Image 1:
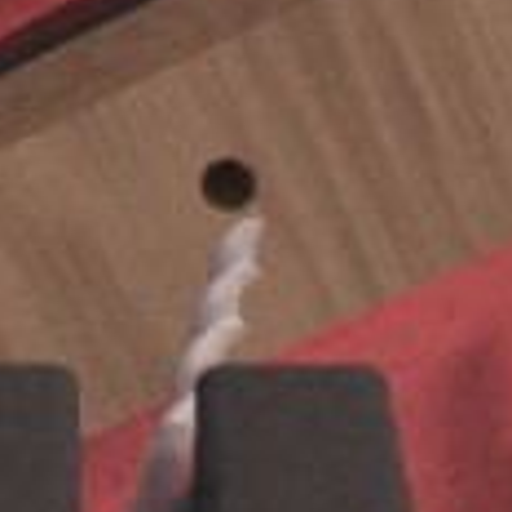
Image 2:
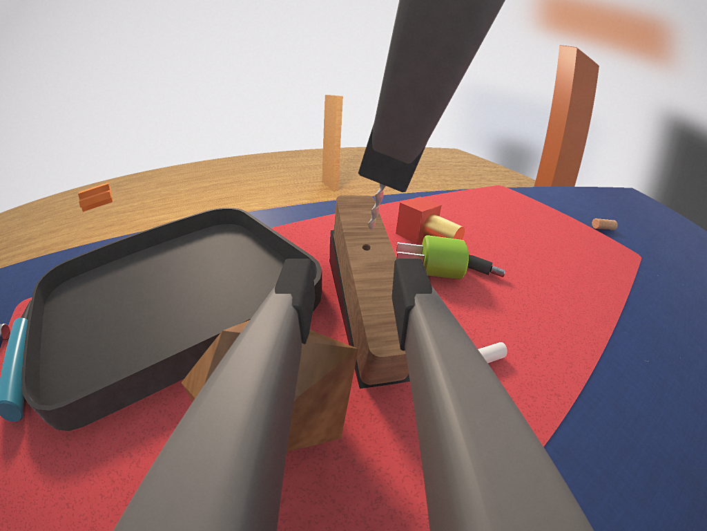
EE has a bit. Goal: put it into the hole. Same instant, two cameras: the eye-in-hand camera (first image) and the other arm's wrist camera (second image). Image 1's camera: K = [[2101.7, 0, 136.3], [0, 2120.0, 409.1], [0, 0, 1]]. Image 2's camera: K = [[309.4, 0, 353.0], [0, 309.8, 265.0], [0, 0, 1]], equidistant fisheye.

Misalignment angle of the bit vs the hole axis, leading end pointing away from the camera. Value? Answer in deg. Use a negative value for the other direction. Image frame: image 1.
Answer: -3
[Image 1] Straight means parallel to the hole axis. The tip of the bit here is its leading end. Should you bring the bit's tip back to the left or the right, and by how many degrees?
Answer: The left, 10°
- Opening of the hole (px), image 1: (227, 187)
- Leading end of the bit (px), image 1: (245, 237)
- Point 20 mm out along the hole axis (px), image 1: (240, 275)
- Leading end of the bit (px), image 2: (370, 227)
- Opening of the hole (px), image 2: (366, 247)
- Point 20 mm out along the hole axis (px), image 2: (372, 213)
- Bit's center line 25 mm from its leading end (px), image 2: (381, 186)
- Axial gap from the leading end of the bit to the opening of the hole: 11.7 mm
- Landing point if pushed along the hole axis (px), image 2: (367, 246)
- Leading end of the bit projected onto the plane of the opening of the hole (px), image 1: (237, 188)
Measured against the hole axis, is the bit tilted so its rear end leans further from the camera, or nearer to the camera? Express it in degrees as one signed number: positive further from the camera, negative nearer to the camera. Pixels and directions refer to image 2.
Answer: -10
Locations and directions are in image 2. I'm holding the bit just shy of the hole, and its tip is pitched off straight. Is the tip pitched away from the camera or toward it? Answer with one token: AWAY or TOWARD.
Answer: AWAY
